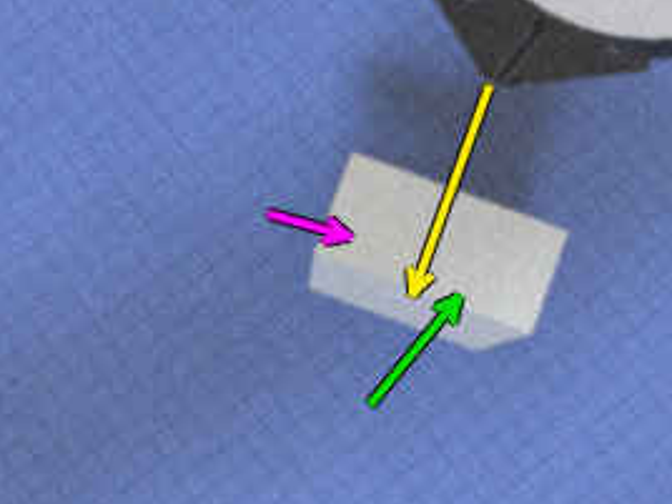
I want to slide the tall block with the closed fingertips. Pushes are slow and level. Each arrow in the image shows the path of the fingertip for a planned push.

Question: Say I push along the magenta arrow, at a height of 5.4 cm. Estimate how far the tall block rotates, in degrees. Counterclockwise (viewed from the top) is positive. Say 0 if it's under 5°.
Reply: 0
